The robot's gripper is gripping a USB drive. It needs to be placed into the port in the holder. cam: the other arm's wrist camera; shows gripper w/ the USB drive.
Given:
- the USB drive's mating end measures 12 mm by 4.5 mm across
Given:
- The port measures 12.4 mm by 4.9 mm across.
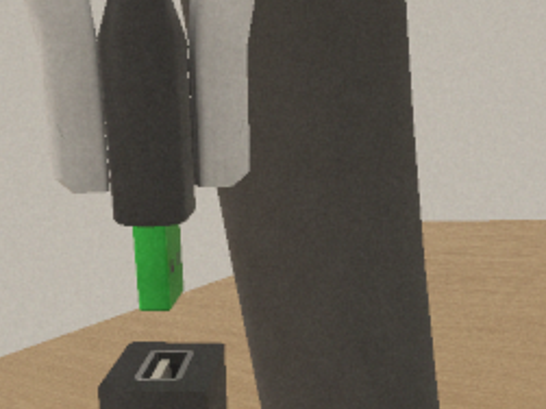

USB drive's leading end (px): (162, 301)
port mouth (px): (165, 364)
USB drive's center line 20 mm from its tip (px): (152, 157)
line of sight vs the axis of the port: 72 deg
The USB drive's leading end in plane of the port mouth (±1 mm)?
no
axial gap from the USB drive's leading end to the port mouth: 9.1 mm
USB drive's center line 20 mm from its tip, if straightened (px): (153, 157)
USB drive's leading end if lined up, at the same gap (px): (161, 304)
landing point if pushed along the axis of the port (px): (166, 360)
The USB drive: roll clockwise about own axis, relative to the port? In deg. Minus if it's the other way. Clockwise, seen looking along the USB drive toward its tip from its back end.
0
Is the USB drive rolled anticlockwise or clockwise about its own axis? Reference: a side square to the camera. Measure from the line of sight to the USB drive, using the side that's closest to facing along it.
clockwise
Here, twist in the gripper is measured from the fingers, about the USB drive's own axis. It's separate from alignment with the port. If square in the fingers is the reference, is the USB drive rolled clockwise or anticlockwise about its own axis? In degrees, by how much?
clockwise, 21 deg
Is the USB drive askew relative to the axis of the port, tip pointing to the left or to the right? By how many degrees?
right, 1 deg
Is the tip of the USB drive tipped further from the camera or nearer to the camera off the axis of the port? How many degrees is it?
nearer, 1 deg
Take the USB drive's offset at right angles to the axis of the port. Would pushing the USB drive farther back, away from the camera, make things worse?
Yes
